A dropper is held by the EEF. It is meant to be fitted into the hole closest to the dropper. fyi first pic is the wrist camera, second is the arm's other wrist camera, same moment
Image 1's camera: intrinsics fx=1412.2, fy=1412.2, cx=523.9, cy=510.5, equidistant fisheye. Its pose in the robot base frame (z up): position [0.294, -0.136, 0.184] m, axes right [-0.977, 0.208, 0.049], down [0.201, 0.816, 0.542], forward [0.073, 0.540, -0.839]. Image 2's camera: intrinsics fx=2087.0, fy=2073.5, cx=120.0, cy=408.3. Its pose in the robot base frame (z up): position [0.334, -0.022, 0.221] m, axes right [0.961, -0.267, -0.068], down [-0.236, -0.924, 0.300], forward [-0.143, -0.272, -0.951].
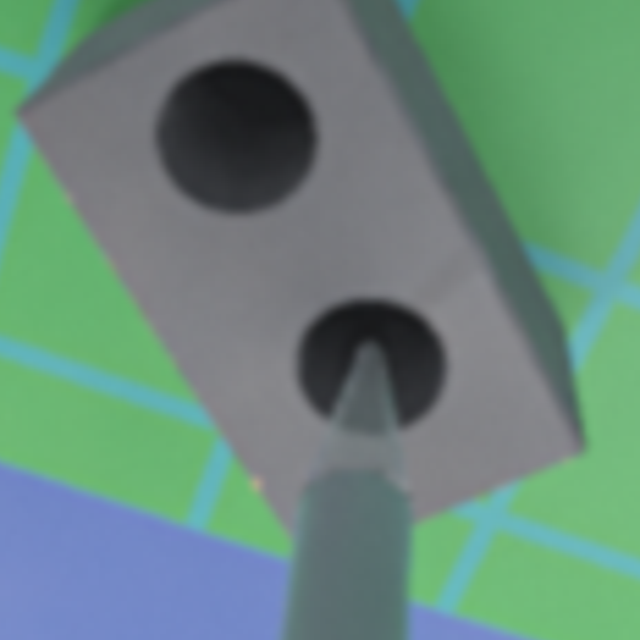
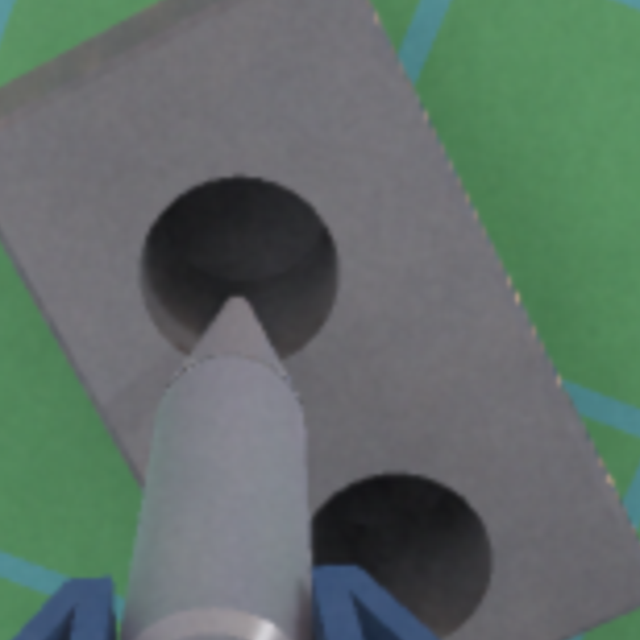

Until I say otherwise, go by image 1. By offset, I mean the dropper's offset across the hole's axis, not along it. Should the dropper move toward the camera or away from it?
away
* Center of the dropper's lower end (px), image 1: [371, 351]
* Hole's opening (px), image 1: [371, 367]
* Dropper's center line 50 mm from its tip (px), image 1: [346, 612]
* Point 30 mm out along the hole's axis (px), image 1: [357, 505]
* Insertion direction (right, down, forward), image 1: [-0.05, -0.54, 0.84]
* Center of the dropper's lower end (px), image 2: [237, 308]
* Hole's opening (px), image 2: [238, 274]
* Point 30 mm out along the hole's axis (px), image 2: [233, 366]
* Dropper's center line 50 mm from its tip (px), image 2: [225, 494]
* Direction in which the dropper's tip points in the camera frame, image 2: [0.07, -0.30, 0.95]
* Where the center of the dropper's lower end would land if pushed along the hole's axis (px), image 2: [237, 304]
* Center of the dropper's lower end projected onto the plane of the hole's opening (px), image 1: [372, 346]
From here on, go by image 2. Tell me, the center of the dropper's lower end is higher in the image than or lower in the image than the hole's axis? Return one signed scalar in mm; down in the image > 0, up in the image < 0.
2.9
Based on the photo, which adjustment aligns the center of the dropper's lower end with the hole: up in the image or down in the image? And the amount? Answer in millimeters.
Up, 2.9 mm
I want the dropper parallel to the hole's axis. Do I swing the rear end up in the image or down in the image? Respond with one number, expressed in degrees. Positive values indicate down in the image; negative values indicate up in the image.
0
